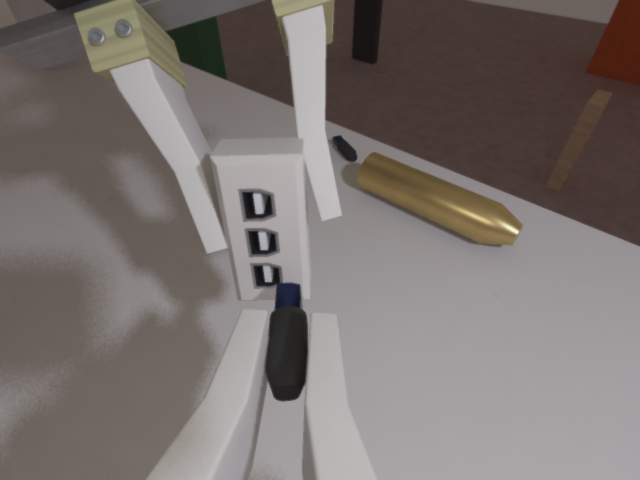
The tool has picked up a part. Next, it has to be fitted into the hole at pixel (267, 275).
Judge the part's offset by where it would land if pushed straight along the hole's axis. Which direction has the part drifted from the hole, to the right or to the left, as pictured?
It has drifted to the right.
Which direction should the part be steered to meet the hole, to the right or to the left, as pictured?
It should be steered to the left.
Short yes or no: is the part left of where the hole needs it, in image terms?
No
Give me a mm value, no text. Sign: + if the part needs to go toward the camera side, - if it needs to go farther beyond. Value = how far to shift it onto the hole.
2.1
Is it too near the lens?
No
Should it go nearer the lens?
Yes
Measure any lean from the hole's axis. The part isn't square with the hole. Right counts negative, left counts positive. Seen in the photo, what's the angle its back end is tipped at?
-2°
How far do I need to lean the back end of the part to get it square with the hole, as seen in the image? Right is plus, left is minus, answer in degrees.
-2°
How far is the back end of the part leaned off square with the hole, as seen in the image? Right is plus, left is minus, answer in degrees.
2°
